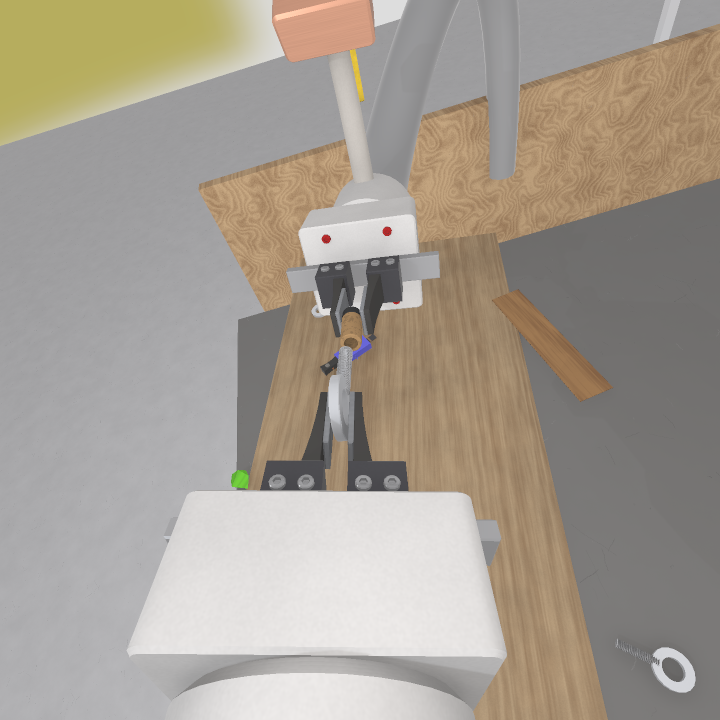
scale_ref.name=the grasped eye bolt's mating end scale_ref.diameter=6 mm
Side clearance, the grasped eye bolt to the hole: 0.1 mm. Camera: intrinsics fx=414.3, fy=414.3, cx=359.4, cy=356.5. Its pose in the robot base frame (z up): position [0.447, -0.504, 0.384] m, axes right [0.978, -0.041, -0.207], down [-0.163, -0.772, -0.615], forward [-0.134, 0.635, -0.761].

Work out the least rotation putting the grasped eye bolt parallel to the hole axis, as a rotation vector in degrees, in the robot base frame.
[-1, 0, 2]
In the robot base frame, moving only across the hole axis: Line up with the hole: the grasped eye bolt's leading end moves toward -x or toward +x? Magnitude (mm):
+x, 2 mm
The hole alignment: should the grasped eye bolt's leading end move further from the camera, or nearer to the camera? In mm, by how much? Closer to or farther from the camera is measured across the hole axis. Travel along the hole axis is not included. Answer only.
0 mm
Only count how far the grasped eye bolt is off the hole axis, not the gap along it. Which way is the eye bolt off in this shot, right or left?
It's off to the left.
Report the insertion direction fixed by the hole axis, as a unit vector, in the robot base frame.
[0.00, 0.97, -0.23]
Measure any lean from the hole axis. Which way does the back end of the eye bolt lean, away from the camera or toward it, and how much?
Away from the camera, 2 degrees.
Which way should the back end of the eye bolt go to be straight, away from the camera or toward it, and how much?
Toward the camera, 2 degrees.
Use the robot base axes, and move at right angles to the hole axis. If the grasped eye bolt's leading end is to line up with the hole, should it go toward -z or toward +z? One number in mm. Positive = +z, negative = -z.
-1
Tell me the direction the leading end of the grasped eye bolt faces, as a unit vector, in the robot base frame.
[0.03, 0.98, -0.21]
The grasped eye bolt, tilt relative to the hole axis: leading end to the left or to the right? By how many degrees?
right, 1°
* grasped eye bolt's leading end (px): [345, 351]
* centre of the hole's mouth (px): [350, 343]
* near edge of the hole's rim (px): [351, 337]
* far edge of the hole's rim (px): [350, 349]
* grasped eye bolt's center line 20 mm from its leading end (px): [343, 383]
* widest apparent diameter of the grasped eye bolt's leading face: 14 px
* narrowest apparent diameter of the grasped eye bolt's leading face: 10 px
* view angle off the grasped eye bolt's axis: 39°
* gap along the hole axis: 6 mm
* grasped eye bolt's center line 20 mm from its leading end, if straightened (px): [344, 382]
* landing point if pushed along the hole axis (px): [346, 343]
